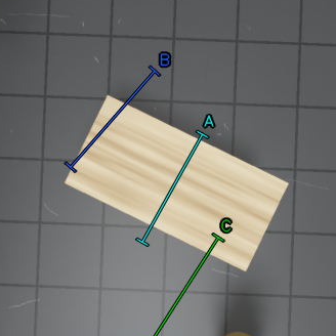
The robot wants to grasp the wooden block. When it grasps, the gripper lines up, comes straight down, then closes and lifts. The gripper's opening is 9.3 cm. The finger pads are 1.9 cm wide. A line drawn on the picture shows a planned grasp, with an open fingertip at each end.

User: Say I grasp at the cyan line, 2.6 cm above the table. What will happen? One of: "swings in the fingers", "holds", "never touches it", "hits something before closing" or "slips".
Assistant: holds
